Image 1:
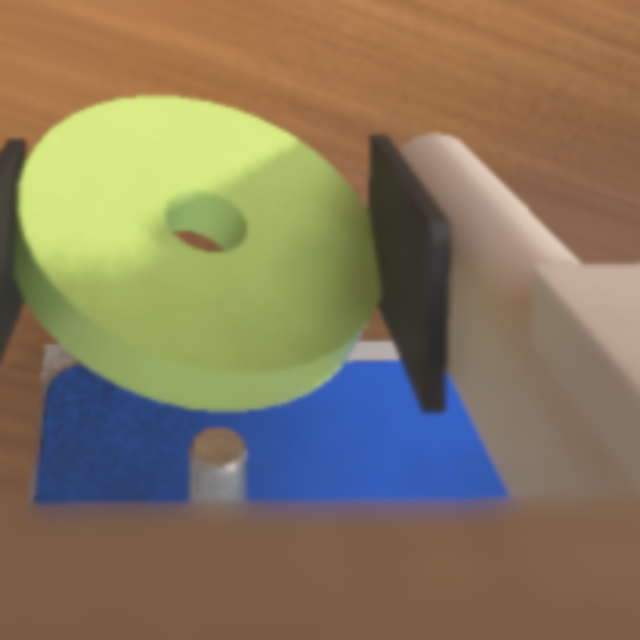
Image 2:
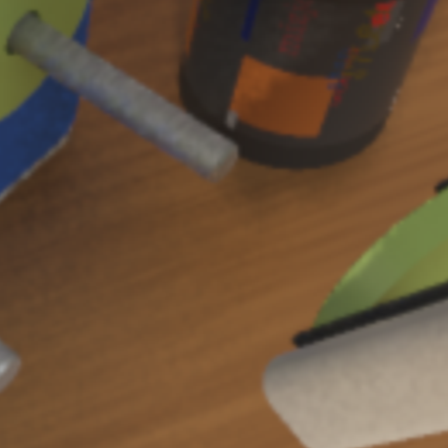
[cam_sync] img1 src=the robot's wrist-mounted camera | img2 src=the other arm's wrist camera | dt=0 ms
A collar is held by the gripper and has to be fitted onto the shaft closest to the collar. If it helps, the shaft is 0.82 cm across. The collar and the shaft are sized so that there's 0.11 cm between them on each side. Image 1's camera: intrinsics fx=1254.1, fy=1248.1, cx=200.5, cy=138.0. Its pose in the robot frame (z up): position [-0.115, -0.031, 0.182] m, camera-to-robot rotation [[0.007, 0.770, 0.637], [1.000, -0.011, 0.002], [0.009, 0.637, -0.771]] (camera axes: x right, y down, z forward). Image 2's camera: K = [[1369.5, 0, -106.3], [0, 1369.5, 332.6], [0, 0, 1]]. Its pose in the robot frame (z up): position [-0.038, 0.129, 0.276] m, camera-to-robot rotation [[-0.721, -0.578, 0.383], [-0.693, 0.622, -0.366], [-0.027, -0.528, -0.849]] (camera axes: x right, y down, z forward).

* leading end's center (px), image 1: (190, 260)
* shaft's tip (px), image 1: (218, 447)
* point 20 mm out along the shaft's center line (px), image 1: (218, 355)
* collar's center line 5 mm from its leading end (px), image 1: (201, 233)
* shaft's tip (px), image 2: (226, 166)
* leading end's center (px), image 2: (410, 267)
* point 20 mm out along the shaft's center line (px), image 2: (316, 224)
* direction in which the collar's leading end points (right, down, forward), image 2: [-0.51, -0.71, 0.49]
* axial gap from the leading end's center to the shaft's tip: 37.8 mm
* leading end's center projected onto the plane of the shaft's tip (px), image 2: (237, 156)
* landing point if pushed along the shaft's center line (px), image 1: (193, 447)

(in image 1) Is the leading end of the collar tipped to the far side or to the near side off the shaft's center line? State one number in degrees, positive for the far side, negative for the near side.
1.5

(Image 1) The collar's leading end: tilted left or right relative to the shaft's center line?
left

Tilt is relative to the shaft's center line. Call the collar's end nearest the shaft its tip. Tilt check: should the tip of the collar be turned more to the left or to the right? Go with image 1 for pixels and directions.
right

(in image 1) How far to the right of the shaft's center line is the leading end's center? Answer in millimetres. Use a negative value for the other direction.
-3.4

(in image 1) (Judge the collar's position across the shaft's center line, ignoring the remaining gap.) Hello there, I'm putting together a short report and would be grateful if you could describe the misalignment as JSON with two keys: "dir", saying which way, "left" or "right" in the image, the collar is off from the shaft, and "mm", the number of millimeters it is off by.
{"dir": "left", "mm": 3.4}

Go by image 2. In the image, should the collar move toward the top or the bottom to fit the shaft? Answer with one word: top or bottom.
bottom

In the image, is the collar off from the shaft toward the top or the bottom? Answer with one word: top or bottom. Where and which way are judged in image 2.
top
